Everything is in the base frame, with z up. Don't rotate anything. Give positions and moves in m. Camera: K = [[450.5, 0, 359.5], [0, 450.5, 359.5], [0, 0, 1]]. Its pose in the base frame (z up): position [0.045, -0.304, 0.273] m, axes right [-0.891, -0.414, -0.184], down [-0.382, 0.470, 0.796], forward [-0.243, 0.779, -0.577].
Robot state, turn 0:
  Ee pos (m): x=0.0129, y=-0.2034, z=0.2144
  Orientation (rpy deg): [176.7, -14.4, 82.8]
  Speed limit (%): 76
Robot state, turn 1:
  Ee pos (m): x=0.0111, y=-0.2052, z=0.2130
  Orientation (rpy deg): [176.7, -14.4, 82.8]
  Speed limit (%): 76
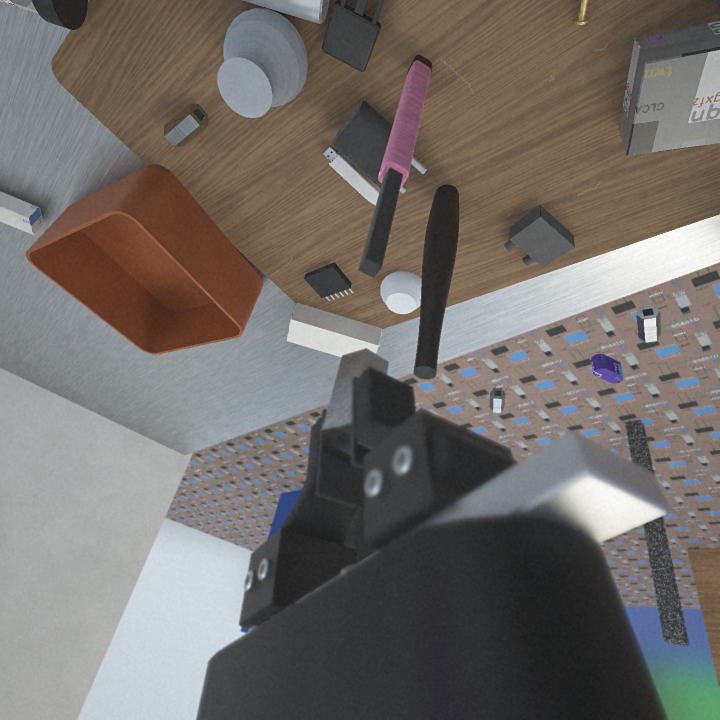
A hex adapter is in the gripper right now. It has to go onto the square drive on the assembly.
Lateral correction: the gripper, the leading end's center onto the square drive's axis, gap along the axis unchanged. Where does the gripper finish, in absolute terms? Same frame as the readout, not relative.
x=0.0167, y=-0.2047, z=0.2130
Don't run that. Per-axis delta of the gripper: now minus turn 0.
x=-0.0018, y=-0.0018, z=-0.0014
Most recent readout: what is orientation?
[176.7, -14.4, 82.8]
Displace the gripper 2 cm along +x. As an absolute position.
x=0.0311, y=-0.2052, z=0.2130
